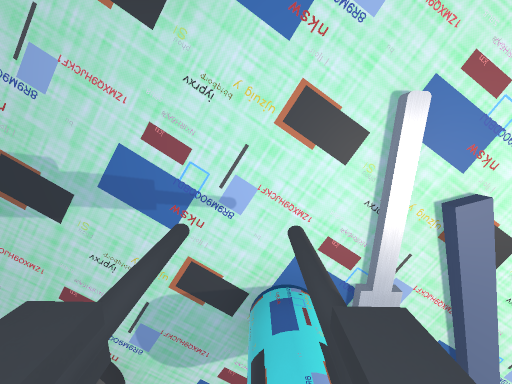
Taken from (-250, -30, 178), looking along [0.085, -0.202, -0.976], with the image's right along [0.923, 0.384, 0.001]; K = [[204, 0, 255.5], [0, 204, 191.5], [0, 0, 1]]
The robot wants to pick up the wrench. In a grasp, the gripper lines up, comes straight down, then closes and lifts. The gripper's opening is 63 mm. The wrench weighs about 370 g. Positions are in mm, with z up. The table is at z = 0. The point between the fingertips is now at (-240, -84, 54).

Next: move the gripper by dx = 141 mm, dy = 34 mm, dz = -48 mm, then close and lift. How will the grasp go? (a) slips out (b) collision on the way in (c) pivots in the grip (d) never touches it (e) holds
e

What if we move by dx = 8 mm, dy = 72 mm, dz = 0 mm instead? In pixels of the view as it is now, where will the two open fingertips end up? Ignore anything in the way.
(242, 128) and (350, 131)

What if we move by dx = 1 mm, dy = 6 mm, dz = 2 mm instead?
(194, 224) and (293, 226)
